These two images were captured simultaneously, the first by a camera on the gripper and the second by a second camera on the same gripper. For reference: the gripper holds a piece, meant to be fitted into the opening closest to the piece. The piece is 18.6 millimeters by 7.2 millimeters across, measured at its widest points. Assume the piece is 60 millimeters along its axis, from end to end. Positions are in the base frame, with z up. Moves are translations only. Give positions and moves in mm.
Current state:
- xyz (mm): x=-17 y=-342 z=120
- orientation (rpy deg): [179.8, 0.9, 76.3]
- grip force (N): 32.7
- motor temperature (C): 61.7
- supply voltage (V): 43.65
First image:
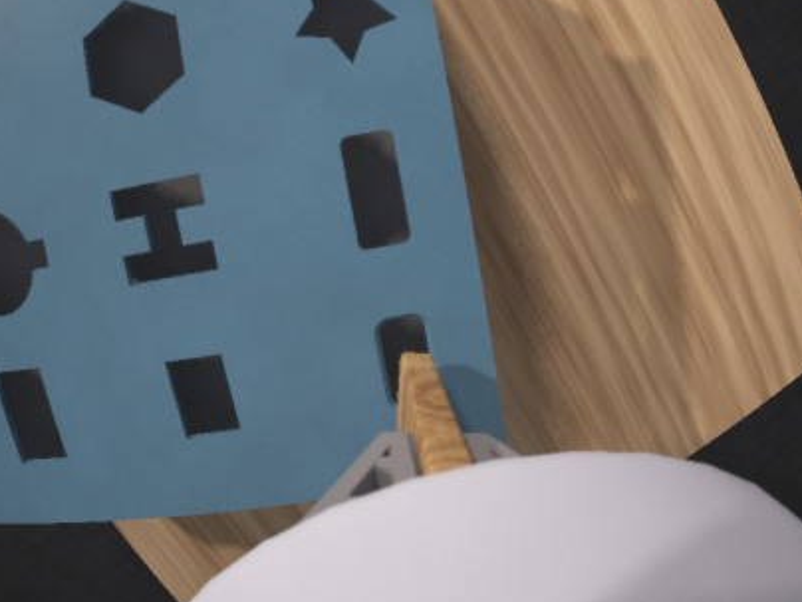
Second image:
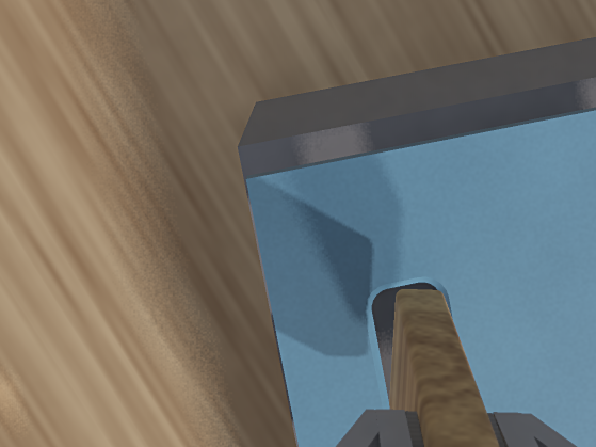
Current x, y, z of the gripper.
x=-17 y=-342 z=120

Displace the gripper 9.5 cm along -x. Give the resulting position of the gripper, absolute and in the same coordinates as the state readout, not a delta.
x=-112 y=-342 z=120
